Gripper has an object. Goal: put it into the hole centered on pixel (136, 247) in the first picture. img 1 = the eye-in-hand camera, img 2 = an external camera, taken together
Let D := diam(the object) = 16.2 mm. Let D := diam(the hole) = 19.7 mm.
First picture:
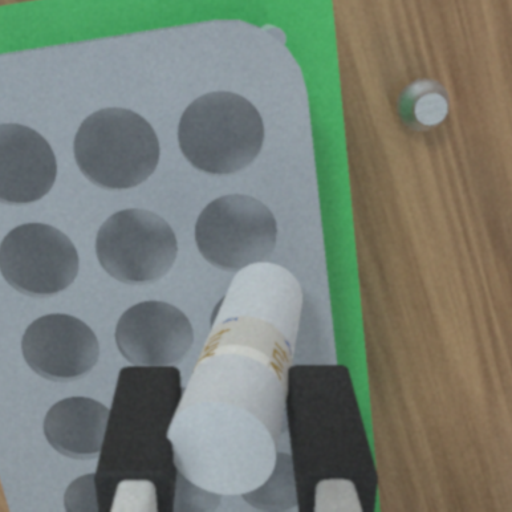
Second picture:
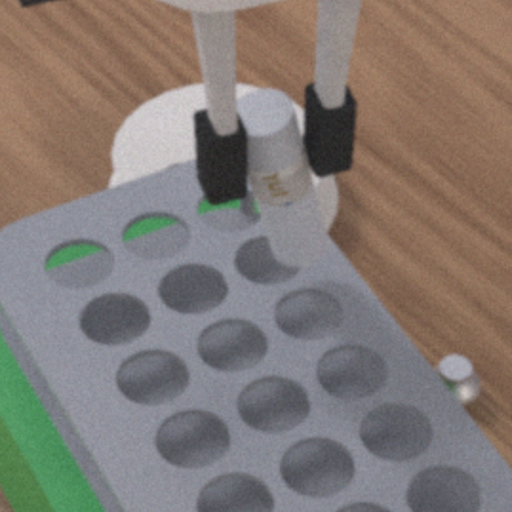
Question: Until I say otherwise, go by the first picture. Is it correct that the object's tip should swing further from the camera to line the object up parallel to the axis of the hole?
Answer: Yes

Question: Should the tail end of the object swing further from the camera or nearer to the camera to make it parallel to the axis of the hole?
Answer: Nearer
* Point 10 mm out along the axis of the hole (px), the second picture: [190, 263]

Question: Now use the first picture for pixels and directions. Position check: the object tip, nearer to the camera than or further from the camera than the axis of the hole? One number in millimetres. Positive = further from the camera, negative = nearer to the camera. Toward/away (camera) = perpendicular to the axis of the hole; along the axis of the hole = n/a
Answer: 3.4

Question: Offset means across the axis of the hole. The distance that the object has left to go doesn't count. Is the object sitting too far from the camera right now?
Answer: Yes
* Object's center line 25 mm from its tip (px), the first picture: [248, 354]
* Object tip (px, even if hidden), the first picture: [266, 294]

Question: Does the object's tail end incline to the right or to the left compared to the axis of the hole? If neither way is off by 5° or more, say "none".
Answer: Left

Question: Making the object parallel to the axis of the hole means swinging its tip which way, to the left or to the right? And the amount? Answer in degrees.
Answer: 11° left
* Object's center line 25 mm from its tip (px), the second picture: [282, 184]
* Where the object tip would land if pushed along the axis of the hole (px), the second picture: [301, 277]
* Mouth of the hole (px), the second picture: [193, 288]
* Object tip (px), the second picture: [300, 246]
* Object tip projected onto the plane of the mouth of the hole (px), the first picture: [262, 271]
